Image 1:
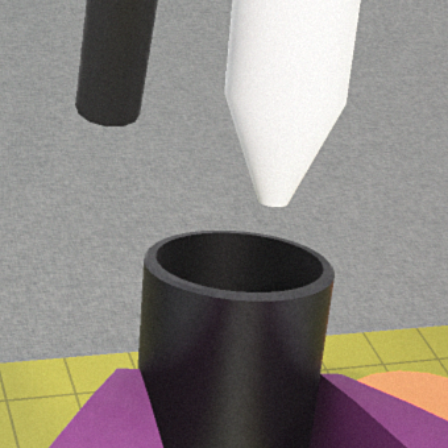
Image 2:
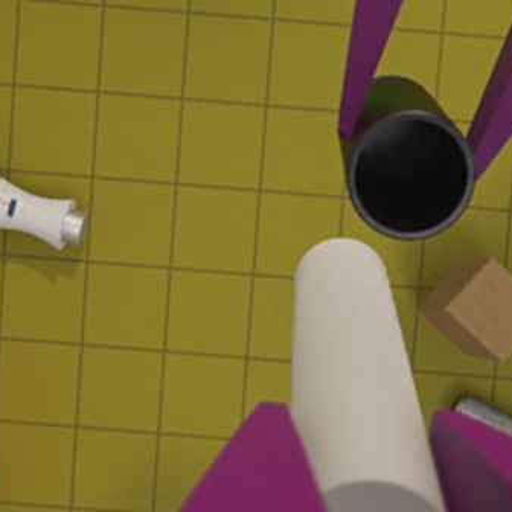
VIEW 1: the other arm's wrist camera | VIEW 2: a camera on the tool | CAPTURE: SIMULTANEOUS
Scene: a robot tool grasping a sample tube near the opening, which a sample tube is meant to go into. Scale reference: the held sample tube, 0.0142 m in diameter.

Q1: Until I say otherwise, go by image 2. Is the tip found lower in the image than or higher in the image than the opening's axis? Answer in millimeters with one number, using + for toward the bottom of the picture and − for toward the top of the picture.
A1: +14

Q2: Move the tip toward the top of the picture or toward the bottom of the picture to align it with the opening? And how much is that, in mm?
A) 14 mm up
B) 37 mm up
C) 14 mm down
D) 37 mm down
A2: A

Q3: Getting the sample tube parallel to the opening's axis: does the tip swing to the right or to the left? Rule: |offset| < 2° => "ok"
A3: ok
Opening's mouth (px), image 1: (239, 260)
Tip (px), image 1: (273, 202)
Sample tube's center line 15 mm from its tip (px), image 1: (287, 78)
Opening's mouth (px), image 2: (411, 177)
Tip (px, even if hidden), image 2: (338, 262)
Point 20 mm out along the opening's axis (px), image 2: (423, 203)
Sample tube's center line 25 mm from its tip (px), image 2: (343, 307)
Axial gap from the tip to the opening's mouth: 2 mm
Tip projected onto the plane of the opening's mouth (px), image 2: (338, 260)
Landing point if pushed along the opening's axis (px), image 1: (271, 214)
